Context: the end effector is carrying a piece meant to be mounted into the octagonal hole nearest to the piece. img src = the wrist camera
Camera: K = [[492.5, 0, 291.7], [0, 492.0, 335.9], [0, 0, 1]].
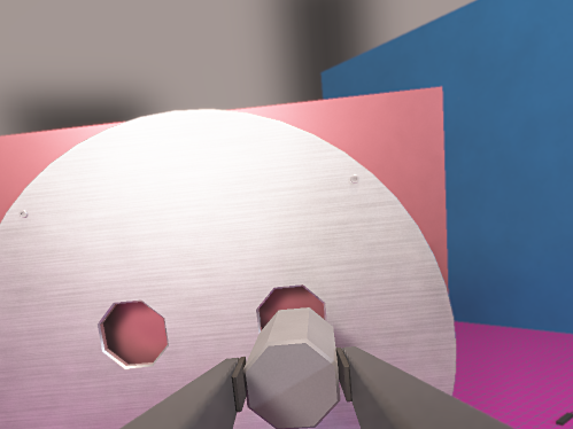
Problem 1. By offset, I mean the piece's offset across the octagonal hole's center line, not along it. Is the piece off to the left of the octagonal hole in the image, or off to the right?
It's off to the right.
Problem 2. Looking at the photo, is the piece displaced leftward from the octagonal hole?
No
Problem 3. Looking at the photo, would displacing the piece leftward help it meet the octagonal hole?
Yes
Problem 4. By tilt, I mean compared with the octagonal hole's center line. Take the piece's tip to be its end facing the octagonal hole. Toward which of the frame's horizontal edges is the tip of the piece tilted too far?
Toward the top edge
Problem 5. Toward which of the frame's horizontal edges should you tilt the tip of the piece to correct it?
Toward the bottom edge
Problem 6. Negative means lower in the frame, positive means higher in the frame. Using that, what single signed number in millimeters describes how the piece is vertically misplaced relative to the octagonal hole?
-5.5 mm
